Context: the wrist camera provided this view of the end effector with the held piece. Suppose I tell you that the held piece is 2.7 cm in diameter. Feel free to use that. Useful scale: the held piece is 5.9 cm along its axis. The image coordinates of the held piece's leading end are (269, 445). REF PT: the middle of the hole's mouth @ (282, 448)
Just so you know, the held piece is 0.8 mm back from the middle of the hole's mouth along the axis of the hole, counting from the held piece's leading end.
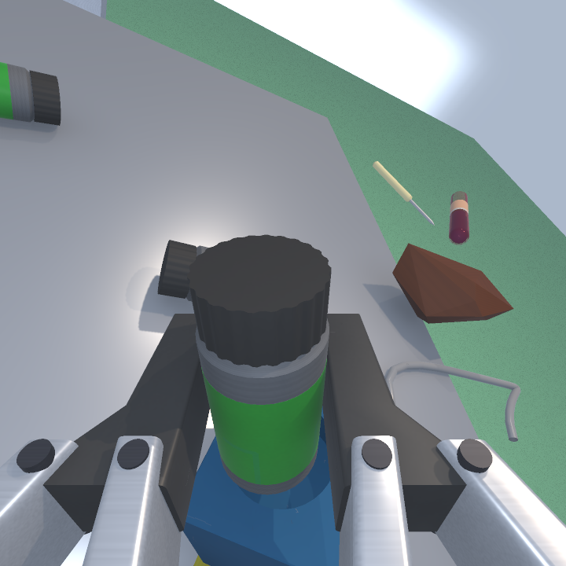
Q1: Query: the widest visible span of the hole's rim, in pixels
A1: 109
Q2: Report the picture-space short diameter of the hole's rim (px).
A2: 106
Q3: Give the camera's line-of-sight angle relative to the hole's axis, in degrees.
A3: 26.2
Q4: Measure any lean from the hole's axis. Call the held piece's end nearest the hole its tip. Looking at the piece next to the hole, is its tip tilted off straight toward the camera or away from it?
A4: Its tip is tilted off toward the camera.
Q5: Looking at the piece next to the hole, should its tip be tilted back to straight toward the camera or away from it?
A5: Its tip should be tilted back away from the camera.
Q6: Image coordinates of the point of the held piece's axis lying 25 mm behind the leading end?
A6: (266, 388)
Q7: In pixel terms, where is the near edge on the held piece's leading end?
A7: (273, 489)
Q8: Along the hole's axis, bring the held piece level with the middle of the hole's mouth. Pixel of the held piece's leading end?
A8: (269, 447)
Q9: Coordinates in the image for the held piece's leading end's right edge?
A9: (309, 441)
